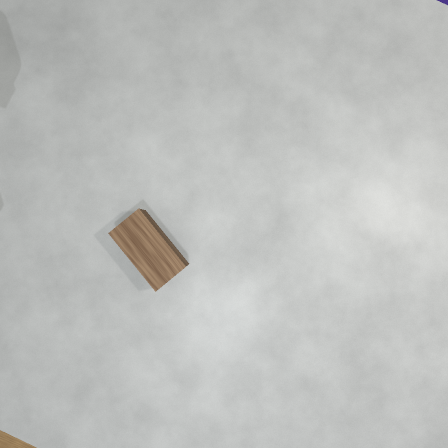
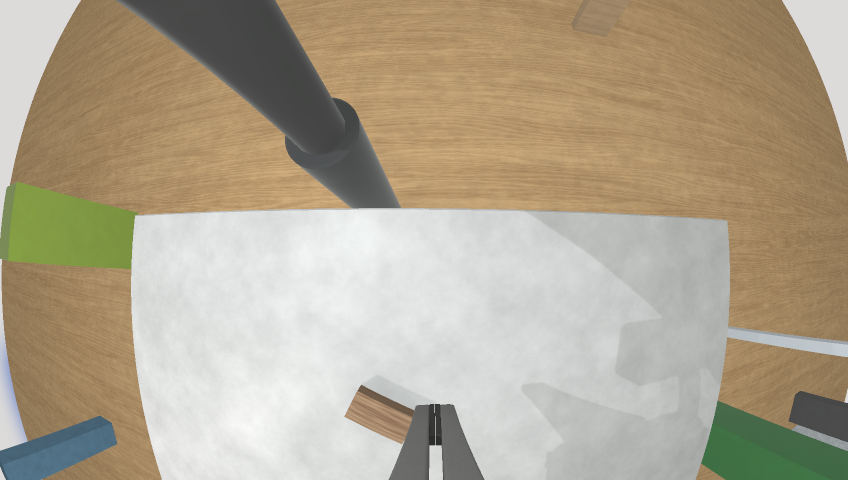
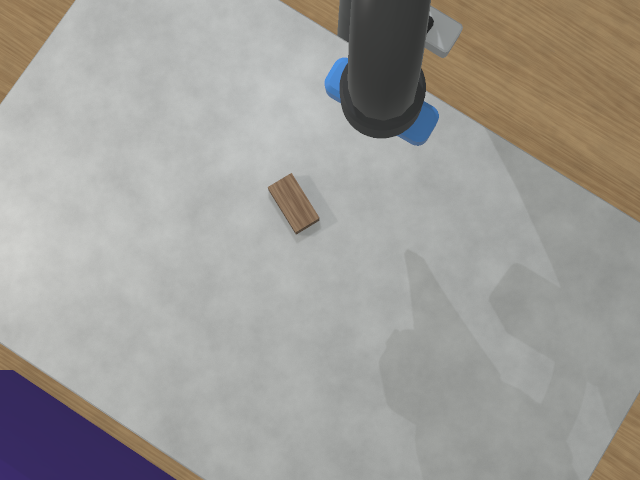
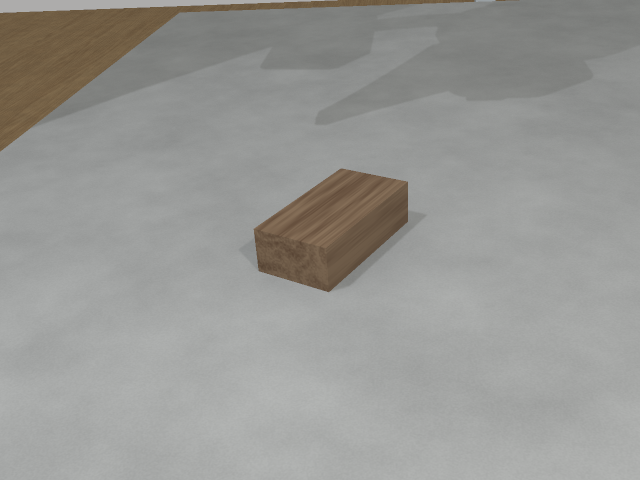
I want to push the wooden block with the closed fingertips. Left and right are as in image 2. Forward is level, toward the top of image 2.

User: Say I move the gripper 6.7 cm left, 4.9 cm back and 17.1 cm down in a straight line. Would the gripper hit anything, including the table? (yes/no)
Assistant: no
